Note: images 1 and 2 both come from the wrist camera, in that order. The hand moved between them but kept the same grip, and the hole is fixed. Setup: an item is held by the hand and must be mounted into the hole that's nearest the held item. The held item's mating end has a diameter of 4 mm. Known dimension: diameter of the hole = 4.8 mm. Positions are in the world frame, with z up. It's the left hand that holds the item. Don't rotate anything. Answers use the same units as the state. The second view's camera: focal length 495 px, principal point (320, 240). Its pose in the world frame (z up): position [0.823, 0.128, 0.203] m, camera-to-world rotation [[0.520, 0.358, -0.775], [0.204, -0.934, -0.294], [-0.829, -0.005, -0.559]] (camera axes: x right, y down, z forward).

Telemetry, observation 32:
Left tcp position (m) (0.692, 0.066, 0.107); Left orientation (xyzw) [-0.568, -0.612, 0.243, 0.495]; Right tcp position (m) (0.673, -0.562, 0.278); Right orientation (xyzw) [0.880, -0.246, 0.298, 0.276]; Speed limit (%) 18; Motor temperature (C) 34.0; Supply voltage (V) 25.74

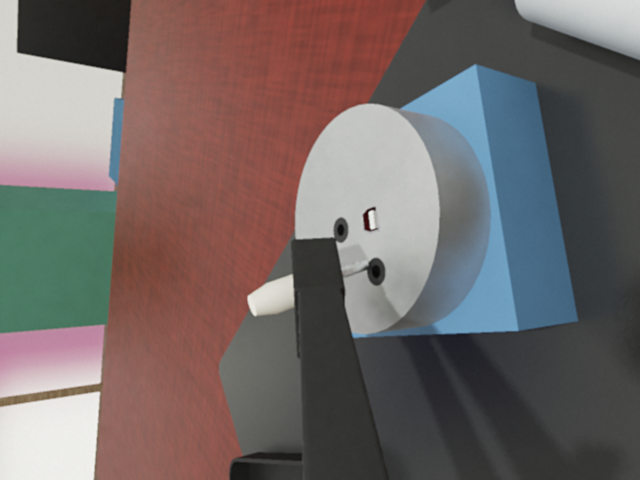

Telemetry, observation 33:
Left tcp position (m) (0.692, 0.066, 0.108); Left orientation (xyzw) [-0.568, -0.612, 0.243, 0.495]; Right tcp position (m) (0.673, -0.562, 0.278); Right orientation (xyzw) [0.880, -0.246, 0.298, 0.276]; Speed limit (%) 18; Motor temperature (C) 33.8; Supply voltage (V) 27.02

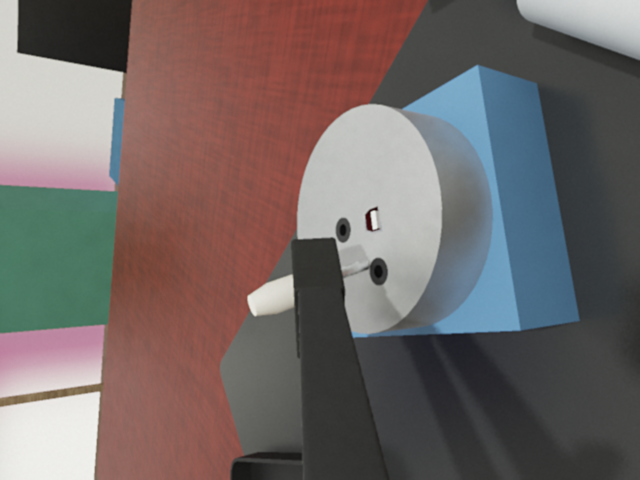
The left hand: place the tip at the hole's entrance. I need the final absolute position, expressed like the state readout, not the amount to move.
(0.697, 0.065, 0.106)
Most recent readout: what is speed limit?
18%
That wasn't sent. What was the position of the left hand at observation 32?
(0.692, 0.066, 0.107)
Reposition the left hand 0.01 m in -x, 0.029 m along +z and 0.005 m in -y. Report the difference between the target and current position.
(-0.010, -0.005, 0.029)
